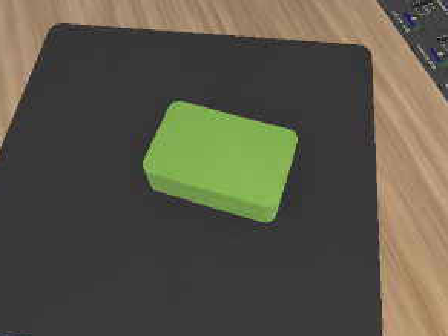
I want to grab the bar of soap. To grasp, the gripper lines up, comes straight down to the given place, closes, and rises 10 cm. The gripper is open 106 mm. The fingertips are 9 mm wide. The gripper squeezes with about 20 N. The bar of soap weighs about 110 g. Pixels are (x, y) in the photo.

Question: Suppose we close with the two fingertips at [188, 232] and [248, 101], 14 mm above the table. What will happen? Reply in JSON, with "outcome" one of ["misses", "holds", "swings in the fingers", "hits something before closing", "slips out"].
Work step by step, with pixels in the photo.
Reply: Way in: clear.
The fingers overlap it by 12 mm from their tips.
Width at the pads: 57 mm
Once gripped, the pads press on it head-on.
Weight: about 110 g
Center of mass: [221, 160], 1 mm horizontally from the middle of where it's gripped
The pads can hold that.
Answer: {"outcome": "holds"}
